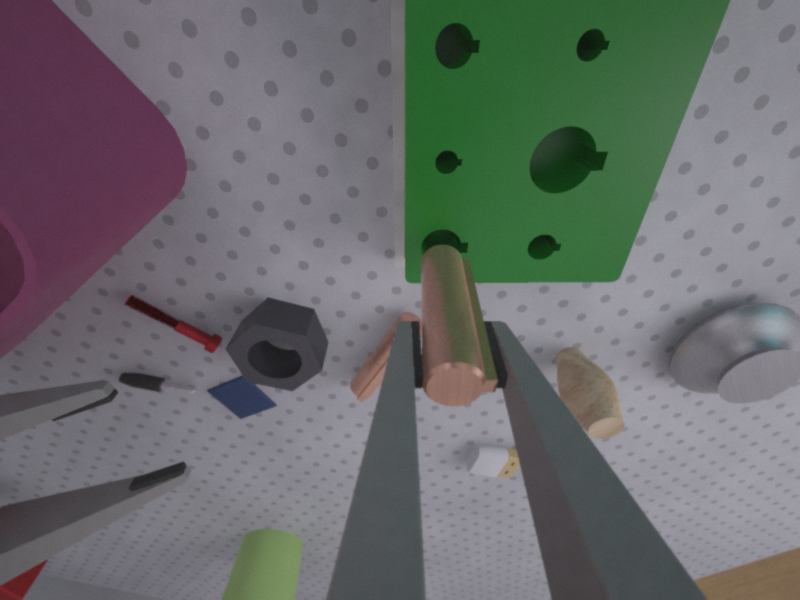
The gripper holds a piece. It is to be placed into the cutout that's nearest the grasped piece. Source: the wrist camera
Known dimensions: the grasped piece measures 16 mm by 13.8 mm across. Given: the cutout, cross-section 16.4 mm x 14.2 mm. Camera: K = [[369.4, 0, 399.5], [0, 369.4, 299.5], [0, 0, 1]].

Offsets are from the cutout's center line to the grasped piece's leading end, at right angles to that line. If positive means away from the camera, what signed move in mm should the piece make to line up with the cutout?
-1.2 mm
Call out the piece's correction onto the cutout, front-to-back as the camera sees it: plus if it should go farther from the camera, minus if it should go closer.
-1.2 mm
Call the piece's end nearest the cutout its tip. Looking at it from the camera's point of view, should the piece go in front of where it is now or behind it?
front
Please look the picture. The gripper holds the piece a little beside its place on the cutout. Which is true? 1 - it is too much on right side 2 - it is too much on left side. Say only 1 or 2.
2
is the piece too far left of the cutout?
yes
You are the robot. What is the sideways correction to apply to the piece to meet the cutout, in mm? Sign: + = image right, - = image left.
+0.9 mm
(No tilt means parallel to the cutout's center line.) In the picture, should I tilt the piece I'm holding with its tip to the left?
Yes
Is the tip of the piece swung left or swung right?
It's swung right.
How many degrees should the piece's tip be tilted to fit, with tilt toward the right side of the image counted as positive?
-2.1°
